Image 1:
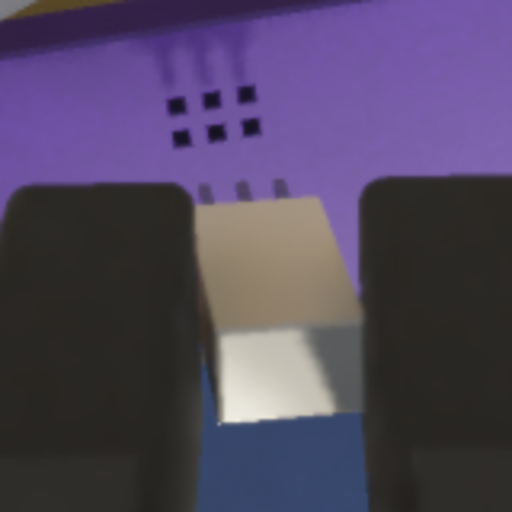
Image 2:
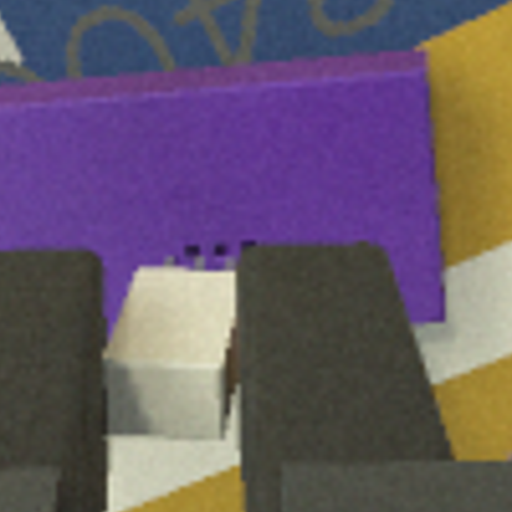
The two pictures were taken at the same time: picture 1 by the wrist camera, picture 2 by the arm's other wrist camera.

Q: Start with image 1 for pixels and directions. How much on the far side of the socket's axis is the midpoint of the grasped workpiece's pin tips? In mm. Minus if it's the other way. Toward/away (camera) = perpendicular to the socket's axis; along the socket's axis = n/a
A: +3

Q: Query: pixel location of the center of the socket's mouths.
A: [214, 116]

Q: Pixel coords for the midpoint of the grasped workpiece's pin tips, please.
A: [241, 203]

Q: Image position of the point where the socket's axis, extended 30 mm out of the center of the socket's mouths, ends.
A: [268, 301]

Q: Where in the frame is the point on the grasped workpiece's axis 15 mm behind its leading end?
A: [270, 301]

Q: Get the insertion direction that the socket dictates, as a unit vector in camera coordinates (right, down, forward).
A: [-0.12, -0.36, 0.92]

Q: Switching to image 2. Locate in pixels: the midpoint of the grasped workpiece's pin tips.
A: [201, 275]

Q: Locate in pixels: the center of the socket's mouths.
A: [222, 263]

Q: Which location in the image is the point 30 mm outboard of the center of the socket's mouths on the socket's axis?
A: [181, 412]

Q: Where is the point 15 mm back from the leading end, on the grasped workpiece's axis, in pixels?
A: [179, 348]

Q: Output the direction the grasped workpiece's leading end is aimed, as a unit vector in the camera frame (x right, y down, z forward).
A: [0.14, -0.33, 0.93]

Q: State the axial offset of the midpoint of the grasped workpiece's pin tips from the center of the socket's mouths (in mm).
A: 10

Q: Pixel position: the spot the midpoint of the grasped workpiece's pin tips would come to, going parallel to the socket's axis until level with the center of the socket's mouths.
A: [213, 235]

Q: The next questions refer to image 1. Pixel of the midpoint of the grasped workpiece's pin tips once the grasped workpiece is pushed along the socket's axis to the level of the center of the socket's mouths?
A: [226, 151]

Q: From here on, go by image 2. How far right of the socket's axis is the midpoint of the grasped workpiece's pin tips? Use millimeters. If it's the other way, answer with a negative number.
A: -2
